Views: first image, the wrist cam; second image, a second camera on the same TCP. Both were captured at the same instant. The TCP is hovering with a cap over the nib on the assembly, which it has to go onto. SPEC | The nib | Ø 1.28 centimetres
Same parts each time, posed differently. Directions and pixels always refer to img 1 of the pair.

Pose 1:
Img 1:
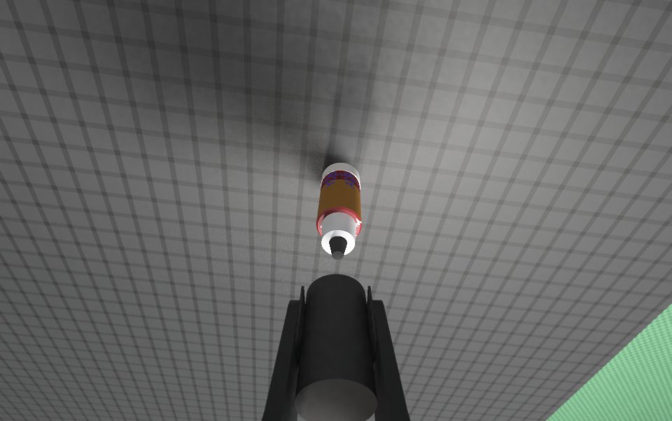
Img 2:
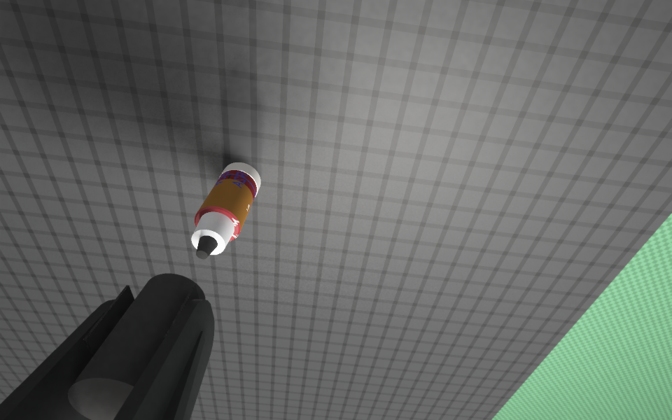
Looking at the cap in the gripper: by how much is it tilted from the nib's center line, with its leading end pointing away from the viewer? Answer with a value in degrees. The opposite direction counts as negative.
+6
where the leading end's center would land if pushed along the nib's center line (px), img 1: (337, 250)

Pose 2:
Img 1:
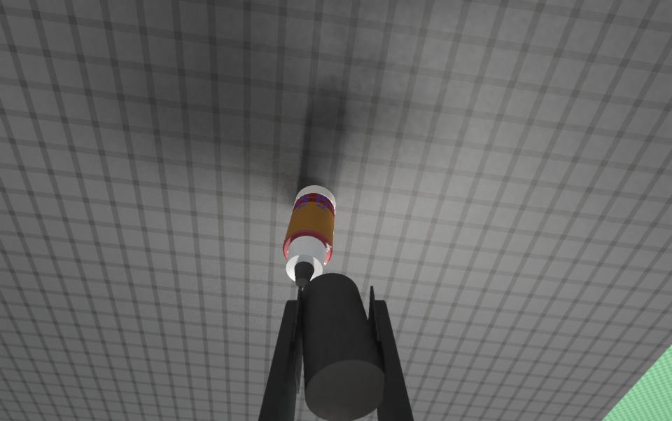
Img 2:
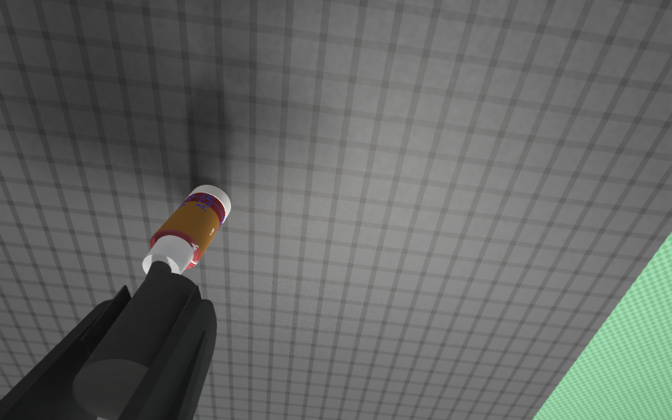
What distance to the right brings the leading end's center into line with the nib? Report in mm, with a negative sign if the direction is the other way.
-8
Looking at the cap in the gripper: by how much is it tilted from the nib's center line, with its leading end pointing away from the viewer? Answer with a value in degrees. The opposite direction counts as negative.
+8
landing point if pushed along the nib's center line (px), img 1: (330, 283)

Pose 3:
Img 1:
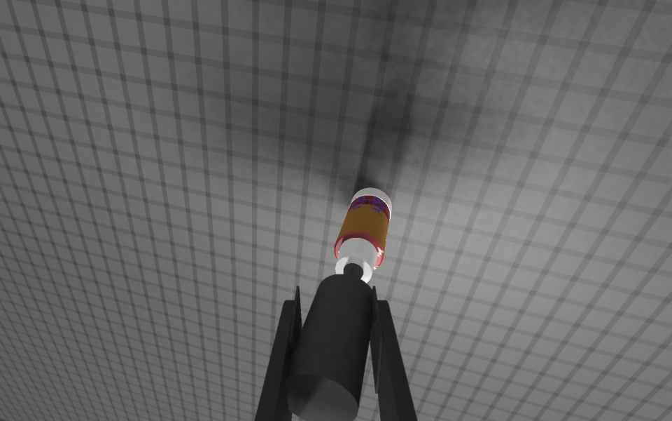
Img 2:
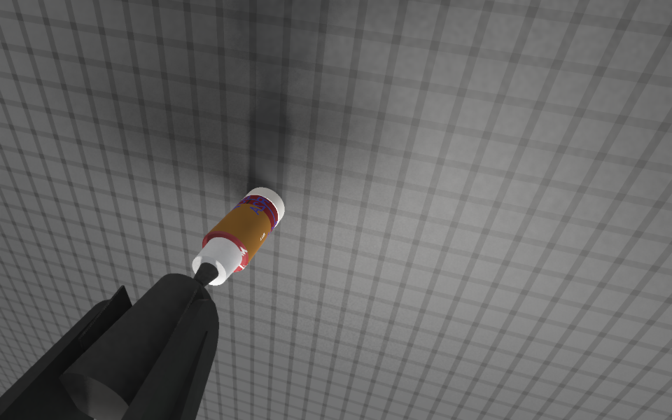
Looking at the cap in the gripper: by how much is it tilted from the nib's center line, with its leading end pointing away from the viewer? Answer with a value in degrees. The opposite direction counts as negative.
0
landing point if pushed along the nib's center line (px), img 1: (349, 283)

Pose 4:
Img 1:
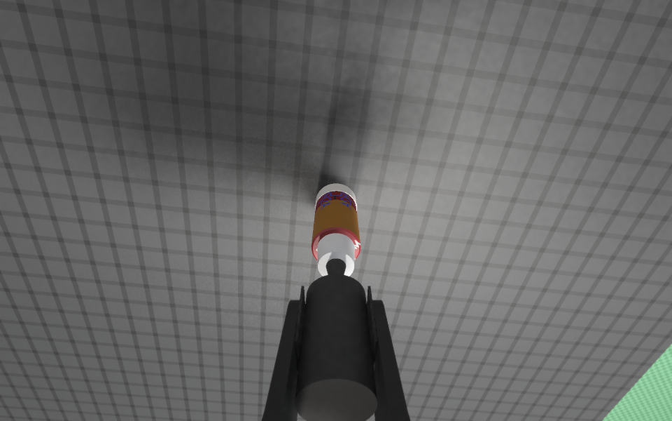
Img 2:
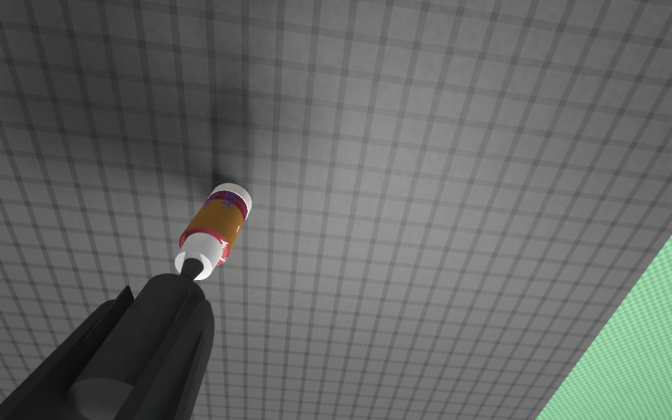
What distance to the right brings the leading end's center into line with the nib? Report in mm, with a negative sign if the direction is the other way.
0
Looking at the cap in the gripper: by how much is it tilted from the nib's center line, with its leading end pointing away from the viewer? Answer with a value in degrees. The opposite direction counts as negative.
0
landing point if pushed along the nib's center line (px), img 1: (336, 279)
